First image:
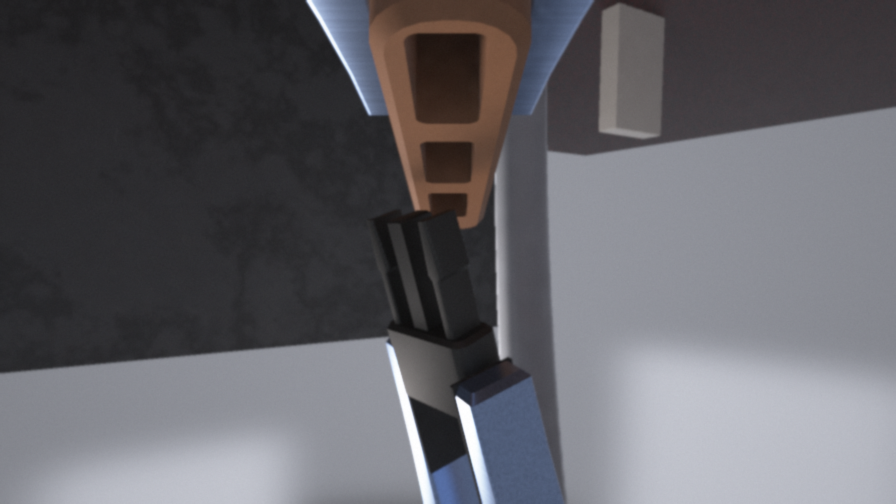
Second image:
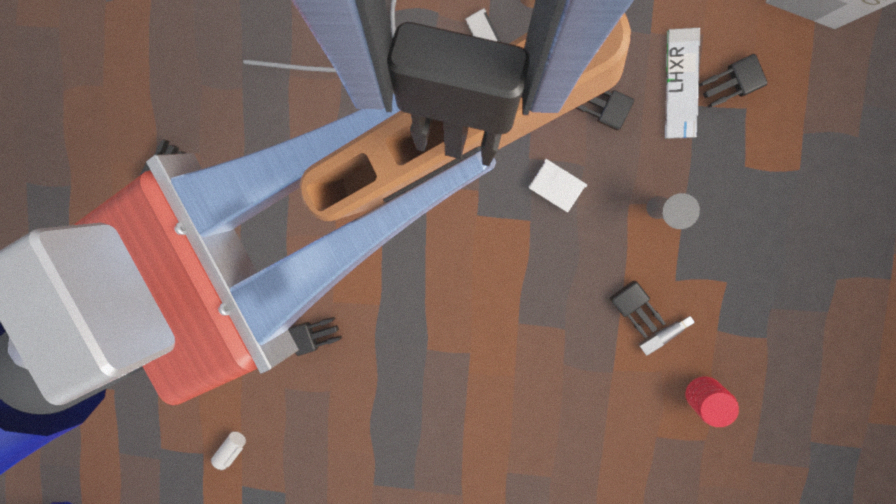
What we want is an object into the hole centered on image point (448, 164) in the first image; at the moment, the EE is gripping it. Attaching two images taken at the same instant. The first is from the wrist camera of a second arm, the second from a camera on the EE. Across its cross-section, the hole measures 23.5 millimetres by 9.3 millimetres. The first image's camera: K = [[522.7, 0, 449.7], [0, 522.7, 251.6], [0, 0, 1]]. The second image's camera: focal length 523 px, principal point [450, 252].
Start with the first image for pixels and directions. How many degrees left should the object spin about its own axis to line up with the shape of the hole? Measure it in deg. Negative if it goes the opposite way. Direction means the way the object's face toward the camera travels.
39
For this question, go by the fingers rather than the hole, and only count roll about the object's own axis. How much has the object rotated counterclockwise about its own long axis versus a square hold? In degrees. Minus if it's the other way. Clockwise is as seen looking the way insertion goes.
-13
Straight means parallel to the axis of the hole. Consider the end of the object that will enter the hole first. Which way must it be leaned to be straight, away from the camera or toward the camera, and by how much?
Away from the camera, 24°
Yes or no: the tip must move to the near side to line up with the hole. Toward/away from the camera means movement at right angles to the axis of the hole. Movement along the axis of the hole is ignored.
yes
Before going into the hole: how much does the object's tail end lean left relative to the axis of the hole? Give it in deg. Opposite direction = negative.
-14
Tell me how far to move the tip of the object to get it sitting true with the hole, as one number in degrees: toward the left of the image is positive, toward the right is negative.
-14°
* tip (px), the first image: [408, 215]
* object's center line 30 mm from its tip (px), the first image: [442, 349]
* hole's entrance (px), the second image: [424, 133]
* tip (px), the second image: [456, 144]
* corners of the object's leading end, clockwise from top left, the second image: [423, 122], [496, 139], [489, 166], [416, 149]
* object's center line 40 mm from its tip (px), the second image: [458, 62]
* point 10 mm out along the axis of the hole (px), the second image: [412, 133]
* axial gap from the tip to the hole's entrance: 7.4 mm
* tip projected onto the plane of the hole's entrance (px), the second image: [463, 144]
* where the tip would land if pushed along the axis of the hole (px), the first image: [409, 179]
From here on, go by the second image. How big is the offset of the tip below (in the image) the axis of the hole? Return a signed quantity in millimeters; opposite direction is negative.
2.9
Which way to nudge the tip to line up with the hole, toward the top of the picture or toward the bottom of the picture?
up
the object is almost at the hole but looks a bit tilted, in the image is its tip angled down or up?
its tip is angled down.
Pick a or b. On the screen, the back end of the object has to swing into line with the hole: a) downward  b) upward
a
